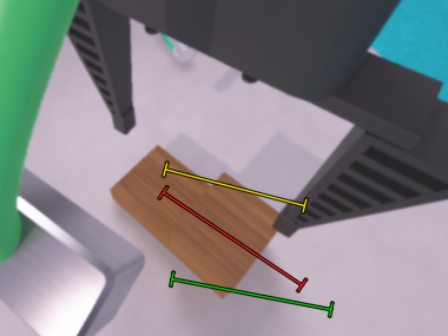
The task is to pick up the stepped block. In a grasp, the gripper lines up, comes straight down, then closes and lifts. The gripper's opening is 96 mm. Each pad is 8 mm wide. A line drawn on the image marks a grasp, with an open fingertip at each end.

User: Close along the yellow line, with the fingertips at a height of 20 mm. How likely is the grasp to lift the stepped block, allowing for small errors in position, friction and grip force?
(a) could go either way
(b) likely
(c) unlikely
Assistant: c
